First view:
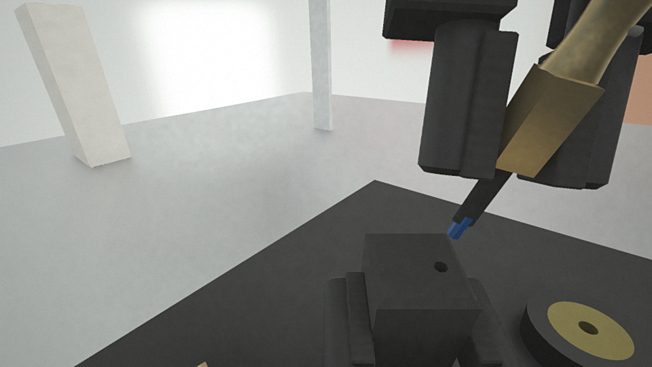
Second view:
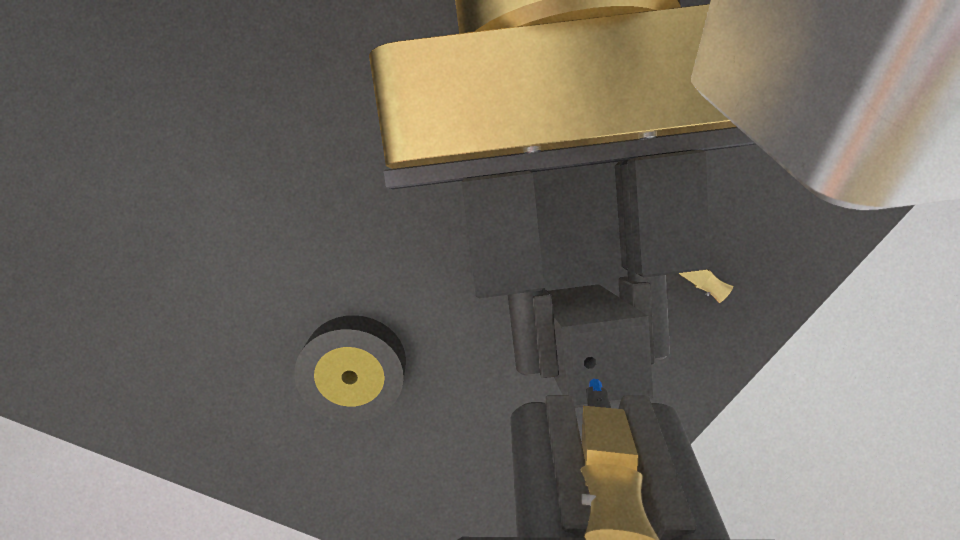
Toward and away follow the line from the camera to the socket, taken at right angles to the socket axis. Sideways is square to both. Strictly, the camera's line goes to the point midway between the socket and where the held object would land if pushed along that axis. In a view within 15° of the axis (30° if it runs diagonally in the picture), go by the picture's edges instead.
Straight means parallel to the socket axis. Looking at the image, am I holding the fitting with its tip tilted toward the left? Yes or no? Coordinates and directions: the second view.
No

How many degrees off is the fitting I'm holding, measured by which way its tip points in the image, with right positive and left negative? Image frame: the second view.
13°

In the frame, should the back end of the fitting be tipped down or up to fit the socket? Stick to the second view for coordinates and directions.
down

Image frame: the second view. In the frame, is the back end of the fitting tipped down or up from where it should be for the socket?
up

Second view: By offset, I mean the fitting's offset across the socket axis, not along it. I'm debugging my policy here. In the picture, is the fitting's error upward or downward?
Downward

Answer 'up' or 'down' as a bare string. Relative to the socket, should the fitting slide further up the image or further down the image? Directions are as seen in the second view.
up

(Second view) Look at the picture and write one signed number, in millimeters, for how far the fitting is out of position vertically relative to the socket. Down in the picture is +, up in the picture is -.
+2.2 mm

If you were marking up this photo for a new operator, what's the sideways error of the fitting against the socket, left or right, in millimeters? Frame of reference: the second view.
Left, 1.4 mm
